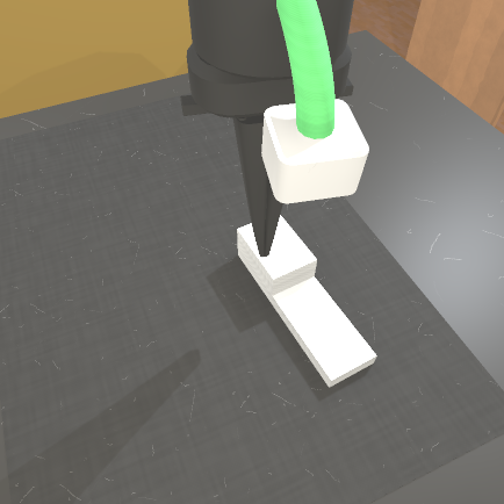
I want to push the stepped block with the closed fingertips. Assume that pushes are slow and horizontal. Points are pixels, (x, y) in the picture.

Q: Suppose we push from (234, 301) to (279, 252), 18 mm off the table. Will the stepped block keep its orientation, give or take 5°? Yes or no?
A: No
